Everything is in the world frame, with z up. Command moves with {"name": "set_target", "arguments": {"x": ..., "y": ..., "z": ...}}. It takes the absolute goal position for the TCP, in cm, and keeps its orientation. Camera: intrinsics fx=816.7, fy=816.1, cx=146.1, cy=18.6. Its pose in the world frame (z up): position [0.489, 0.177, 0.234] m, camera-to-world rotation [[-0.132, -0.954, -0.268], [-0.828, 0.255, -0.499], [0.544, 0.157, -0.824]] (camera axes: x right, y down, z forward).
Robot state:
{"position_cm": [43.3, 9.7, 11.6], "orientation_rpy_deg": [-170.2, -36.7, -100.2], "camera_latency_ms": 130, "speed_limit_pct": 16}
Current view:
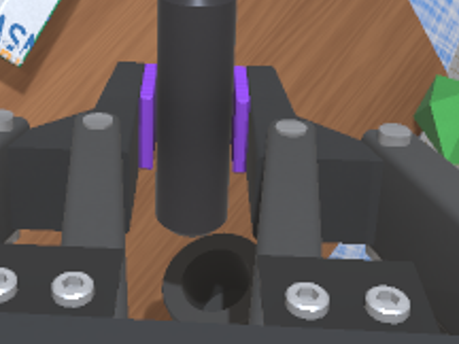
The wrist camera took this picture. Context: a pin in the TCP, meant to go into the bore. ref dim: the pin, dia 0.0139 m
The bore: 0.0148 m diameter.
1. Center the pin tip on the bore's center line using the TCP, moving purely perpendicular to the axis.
{"name": "set_target", "arguments": {"x": 43.3, "y": 9.7, "z": 11.6}}

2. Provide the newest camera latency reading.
130 ms
